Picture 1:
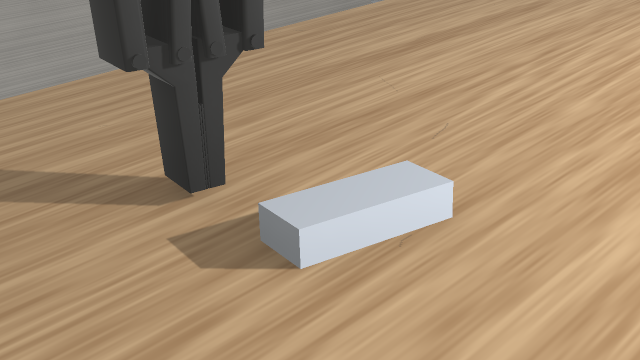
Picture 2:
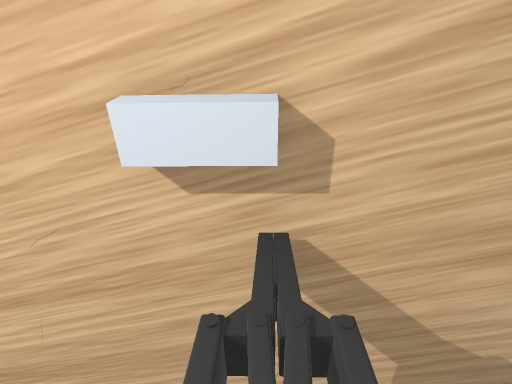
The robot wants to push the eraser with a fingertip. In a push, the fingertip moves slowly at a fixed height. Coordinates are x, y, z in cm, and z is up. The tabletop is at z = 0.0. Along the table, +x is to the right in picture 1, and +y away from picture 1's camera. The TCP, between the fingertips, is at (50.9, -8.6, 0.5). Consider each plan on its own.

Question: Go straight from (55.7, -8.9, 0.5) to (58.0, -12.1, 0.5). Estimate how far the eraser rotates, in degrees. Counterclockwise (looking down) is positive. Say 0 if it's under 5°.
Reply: -45

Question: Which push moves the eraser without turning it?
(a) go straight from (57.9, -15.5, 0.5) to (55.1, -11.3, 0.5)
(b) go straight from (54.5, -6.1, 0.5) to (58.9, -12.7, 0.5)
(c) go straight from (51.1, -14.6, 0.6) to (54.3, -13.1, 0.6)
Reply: (c)
